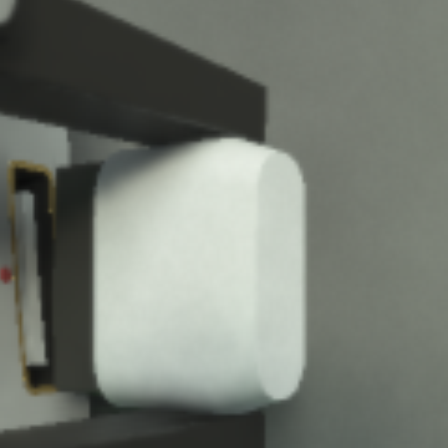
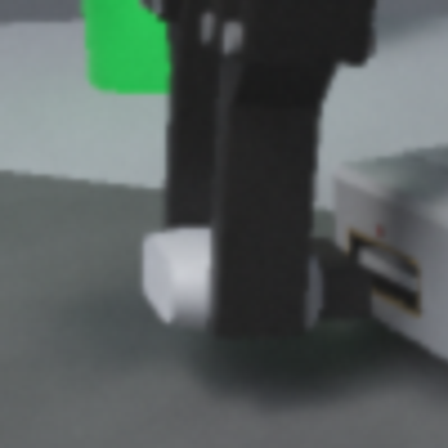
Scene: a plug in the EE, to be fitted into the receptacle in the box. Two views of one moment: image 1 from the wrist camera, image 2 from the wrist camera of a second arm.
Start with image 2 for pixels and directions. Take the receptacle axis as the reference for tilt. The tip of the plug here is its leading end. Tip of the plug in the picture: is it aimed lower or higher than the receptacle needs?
lower
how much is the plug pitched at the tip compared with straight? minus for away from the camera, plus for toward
+5°
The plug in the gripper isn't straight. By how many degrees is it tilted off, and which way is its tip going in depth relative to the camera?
5°, tip toward the camera
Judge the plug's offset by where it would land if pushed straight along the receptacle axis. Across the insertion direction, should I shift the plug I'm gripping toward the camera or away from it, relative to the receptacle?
I should shift it toward the camera.
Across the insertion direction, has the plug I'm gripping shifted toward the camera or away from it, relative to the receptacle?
It has shifted away from the camera.
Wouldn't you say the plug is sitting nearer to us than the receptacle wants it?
No
